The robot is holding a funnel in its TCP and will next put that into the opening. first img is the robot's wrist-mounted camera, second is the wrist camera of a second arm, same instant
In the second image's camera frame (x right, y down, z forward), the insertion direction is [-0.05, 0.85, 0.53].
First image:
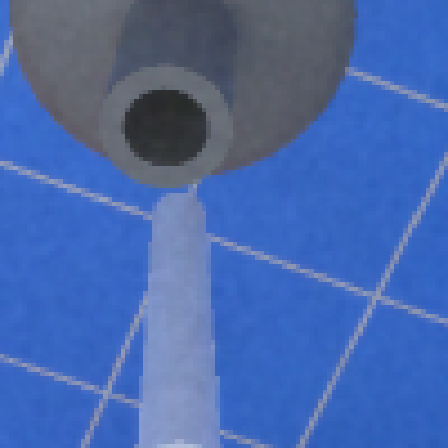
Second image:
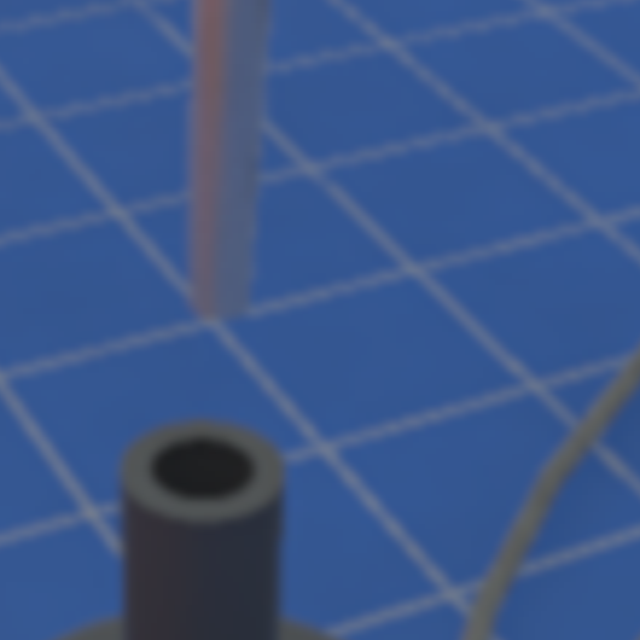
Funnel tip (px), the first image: (179, 214)
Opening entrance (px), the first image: (165, 128)
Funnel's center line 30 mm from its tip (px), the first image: (179, 371)
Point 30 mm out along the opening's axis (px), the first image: (148, 242)
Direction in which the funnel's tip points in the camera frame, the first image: [0.00, -0.46, 0.89]
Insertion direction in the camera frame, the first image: [0.05, -0.43, 0.90]
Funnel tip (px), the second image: (219, 302)
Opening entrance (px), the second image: (202, 468)
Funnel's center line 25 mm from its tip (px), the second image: (228, 72)
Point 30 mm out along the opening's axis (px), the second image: (206, 209)
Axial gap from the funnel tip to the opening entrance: 21.5 mm
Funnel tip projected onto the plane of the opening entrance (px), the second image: (215, 485)
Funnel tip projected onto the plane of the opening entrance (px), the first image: (188, 136)
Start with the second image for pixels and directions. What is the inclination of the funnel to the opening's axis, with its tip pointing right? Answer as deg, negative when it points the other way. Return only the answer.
-1
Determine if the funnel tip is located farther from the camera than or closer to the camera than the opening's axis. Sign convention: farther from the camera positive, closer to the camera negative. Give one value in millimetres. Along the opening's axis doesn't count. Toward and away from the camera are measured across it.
-2.6
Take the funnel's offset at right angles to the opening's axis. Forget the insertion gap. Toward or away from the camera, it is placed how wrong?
Too much toward the camera
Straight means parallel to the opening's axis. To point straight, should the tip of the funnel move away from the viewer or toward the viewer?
toward
